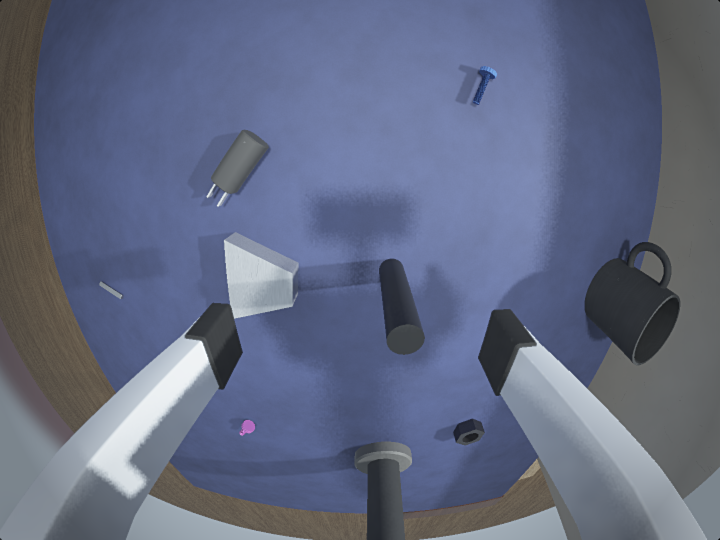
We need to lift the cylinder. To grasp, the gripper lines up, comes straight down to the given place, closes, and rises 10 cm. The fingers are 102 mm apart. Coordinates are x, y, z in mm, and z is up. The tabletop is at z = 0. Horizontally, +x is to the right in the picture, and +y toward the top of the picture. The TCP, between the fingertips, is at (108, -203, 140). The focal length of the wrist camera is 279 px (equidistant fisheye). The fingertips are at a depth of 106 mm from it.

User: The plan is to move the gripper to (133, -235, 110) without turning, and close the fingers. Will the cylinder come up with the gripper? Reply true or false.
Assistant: false
